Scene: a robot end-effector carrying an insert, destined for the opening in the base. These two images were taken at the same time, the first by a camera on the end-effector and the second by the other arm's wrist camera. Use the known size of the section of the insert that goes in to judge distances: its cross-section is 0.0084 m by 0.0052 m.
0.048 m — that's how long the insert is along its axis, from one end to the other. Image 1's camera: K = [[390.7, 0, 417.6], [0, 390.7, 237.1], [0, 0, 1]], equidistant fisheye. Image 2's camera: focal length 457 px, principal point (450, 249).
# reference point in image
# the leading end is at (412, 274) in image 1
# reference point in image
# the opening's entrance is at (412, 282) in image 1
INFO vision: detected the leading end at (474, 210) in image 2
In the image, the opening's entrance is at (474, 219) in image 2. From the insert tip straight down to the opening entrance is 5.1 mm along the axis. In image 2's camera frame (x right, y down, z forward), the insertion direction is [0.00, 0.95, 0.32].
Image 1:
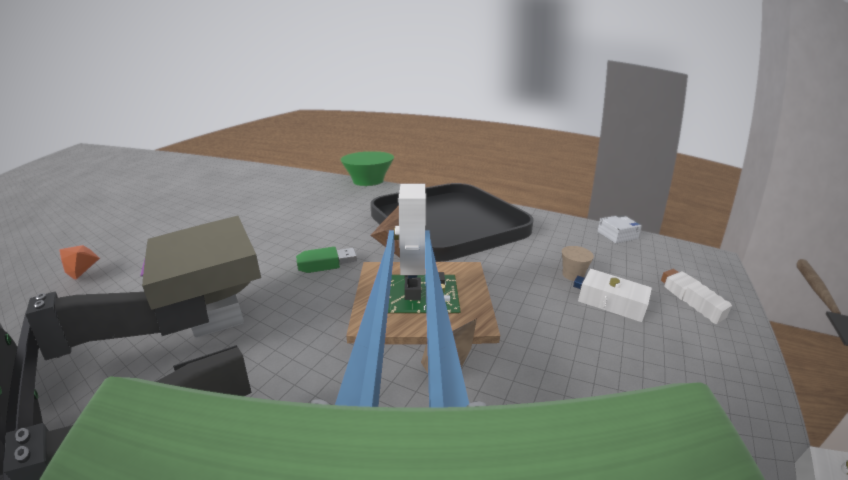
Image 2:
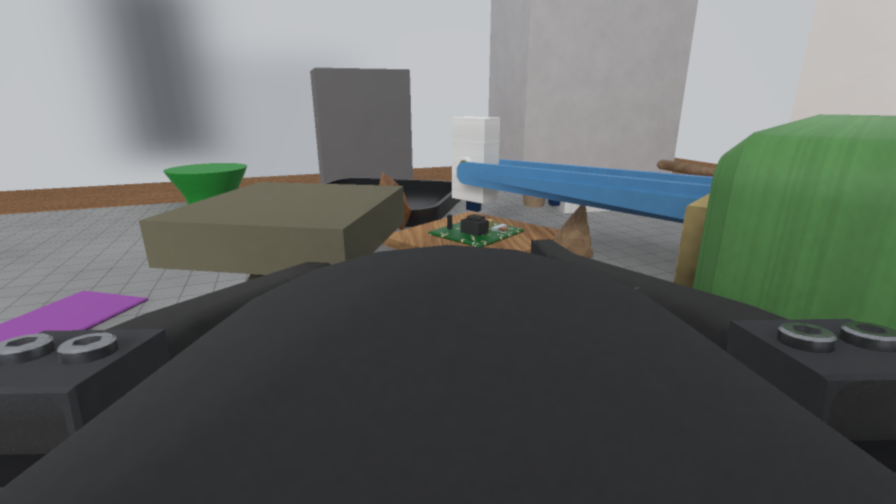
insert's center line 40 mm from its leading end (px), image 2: (475, 133)
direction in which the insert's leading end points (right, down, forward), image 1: [0.00, 0.89, 0.45]
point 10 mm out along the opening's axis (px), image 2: (475, 201)
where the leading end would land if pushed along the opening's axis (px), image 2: (474, 219)
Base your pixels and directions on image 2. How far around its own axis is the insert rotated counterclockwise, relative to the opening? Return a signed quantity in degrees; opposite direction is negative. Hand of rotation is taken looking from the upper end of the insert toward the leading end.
0
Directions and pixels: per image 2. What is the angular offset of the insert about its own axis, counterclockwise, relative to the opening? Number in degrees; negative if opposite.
0
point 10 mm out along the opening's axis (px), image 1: (412, 267)
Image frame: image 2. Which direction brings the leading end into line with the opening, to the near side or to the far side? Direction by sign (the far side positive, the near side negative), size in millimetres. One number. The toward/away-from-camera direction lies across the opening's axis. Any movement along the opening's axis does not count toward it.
0
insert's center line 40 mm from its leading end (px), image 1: (412, 205)
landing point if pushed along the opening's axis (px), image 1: (412, 282)
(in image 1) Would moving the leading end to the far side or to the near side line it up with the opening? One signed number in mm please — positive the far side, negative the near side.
0
